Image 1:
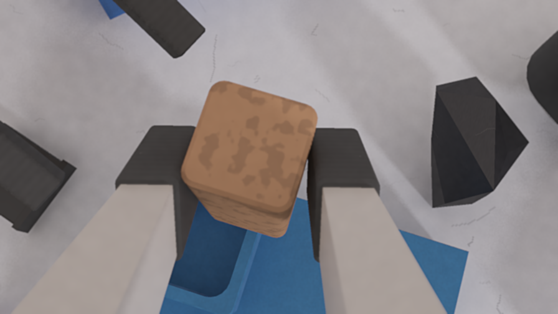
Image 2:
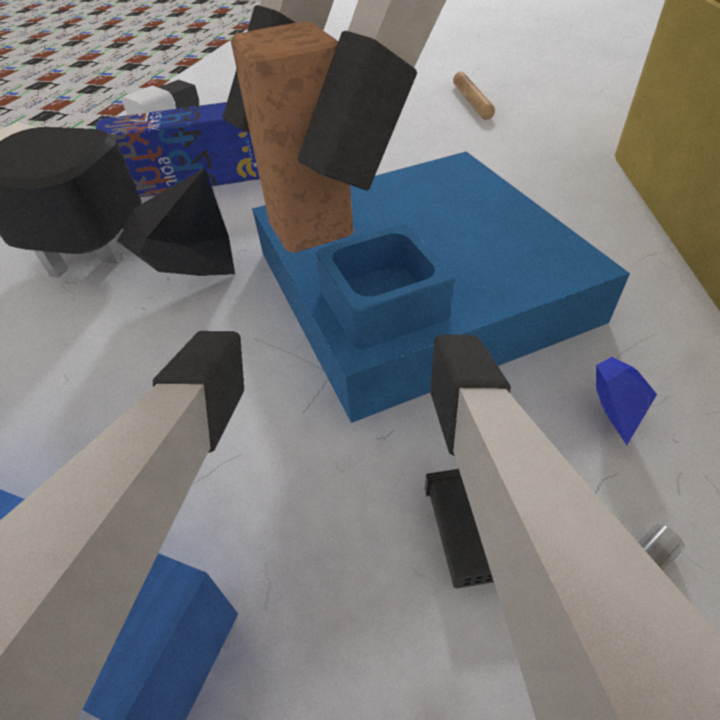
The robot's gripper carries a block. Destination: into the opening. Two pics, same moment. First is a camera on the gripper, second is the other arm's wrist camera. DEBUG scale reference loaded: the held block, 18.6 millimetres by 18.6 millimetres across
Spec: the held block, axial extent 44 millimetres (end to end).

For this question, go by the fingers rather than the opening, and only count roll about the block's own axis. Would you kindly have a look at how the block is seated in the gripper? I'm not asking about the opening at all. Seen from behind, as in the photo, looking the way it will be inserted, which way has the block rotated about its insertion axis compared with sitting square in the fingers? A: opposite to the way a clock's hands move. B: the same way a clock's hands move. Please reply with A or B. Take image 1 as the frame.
B
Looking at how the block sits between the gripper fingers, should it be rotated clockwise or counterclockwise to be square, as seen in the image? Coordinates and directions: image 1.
Counterclockwise
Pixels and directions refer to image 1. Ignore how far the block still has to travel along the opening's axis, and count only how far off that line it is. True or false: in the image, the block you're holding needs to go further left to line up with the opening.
True
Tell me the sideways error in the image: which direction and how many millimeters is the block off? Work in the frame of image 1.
Right, 16 mm
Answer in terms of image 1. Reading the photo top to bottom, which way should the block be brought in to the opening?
Toward the bottom
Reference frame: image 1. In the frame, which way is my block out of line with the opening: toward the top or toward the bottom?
top
